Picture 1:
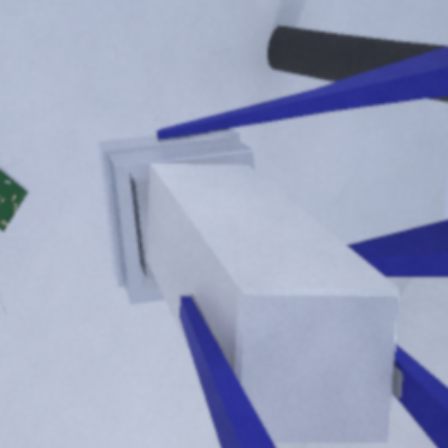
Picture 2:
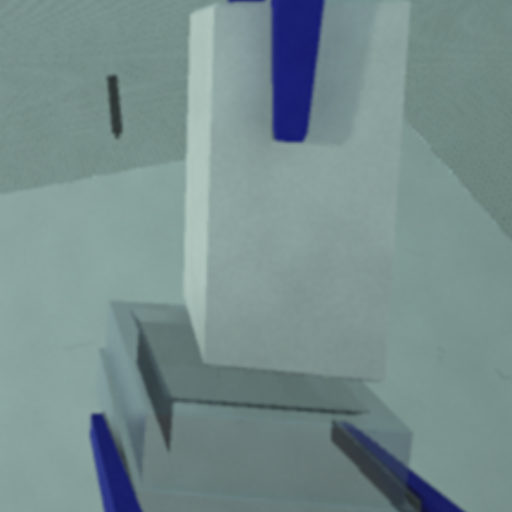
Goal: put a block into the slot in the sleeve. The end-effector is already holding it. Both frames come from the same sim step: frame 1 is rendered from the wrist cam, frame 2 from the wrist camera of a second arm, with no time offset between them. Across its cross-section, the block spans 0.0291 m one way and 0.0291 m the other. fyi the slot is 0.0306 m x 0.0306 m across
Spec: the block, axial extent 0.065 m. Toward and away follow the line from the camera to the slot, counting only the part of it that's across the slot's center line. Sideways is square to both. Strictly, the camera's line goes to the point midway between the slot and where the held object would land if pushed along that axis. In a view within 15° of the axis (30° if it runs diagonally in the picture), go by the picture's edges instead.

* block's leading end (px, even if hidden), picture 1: [196, 211]
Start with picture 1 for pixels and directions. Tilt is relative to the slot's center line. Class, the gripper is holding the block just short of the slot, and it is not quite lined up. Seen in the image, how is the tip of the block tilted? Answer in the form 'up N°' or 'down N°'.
up 3°
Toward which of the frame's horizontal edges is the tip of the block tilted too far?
Toward the top edge
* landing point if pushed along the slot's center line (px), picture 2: [267, 356]
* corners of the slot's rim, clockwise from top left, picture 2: [139, 312], [276, 321], [352, 404], [174, 391]
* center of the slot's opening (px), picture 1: [192, 227]
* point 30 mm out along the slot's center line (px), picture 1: [229, 277]
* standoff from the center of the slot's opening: 4 mm
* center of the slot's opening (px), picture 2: [231, 352]
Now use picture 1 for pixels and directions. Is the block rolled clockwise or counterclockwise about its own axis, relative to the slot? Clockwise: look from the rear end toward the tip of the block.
clockwise
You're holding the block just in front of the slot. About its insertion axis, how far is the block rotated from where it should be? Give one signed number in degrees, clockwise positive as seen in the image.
+8°
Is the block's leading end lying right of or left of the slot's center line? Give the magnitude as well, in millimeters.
0 mm
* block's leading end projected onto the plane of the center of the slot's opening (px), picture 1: [191, 205]
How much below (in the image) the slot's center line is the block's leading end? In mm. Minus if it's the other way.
-7
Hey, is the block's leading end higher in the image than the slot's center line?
yes
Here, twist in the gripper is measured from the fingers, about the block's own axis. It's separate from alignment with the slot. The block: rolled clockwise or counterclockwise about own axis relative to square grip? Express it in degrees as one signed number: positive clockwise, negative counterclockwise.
0
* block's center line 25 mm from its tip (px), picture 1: [228, 253]
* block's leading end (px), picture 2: [269, 335]
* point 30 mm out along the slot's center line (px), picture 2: [243, 208]
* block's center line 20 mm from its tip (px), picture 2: [273, 239]
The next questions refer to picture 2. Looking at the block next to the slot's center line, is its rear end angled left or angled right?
left
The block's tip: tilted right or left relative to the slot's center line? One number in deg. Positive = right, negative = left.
3
